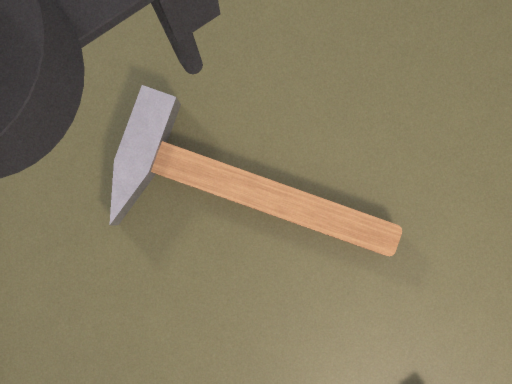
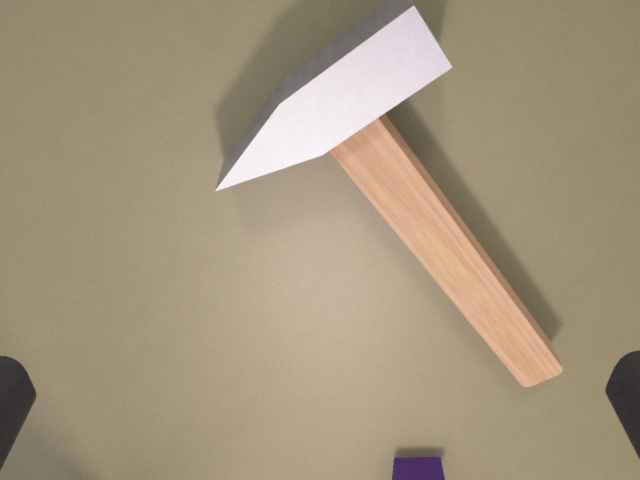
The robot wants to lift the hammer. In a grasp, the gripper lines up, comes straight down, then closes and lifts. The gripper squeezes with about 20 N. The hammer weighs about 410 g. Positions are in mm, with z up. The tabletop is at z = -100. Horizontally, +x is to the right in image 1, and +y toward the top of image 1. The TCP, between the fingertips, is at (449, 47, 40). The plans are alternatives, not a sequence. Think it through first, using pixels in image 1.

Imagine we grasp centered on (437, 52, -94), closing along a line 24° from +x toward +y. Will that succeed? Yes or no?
Open fingertips: (53, 184) and (196, 122)
Their height above the table: 6 mm
Way in: clear.
The fingers overlap it by 18 mm from their tips.
Width at the pads: 37 mm
Once gripped, the pads press on it about 35° from head-on.
Weight: about 410 g
Center of mass: (157, 152), 10 mm horizontally from the middle of where it's gripped
The pads can hold that.
Answer: Yes

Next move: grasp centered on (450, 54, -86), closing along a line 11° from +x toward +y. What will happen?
Open fingertips: (63, 163) and (219, 134)
Their height above the table: 14 mm
Way in: clear.
The fingers overlap it by 11 mm from their tips.
Width at the pads: 34 mm
Once gripped, the pads press on it about 30° from head-on.
Weight: about 410 g
Center of mass: (157, 152), 6 mm horizontally from the middle of where it's gripped
The pads can hold that.
Answer: It's held firmly, and lifts cleanly.
